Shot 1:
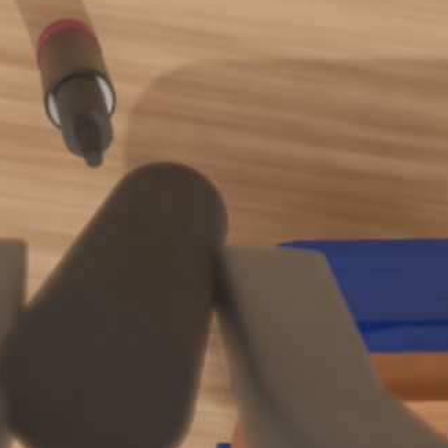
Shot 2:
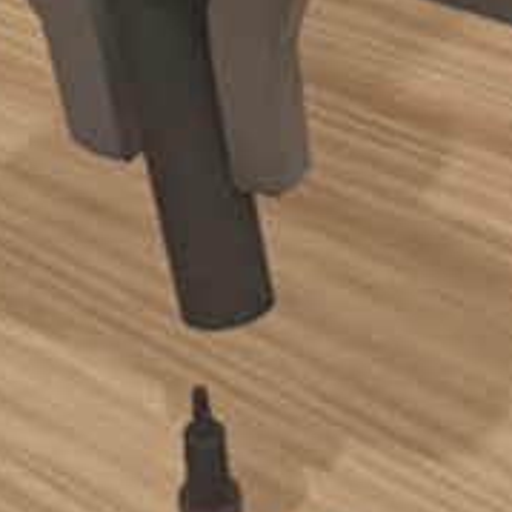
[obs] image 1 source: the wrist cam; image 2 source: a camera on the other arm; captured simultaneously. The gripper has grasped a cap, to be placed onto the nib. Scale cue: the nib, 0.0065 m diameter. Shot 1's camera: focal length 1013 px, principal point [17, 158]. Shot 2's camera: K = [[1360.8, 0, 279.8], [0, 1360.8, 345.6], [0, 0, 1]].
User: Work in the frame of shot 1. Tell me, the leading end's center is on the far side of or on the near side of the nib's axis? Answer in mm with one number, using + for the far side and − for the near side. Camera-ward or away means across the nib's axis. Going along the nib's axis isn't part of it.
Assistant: 2

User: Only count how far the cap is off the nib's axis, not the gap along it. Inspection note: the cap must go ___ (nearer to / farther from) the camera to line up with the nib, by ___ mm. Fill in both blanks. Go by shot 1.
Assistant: Nearer to, 2 mm

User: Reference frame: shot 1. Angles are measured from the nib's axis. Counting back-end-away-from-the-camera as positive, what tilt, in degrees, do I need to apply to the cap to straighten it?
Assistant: 15 degrees

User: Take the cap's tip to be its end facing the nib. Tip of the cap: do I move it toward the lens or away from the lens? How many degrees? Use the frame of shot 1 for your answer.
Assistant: Toward the lens, 15°
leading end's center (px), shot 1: [165, 221]
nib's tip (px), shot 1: [94, 159]
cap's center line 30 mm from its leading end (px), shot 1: [118, 330]
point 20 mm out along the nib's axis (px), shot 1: [113, 240]
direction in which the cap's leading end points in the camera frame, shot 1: [0.24, -0.18, 0.95]
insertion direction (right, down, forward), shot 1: [-0.02, -0.36, 0.93]
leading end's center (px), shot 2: [228, 310]
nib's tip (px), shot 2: [199, 389]
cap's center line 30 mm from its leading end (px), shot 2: [177, 68]
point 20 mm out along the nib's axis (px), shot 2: [188, 270]
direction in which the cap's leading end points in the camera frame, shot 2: [0.17, 0.88, 0.43]
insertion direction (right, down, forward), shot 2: [0.03, 0.74, 0.67]
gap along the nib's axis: 16 mm
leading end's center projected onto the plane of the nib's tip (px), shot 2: [235, 403]
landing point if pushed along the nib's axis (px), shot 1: [143, 160]

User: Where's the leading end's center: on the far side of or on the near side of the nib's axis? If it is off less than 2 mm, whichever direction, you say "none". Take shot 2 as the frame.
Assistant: near side

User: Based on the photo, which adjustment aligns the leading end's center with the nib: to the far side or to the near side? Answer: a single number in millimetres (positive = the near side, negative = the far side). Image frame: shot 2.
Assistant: -3
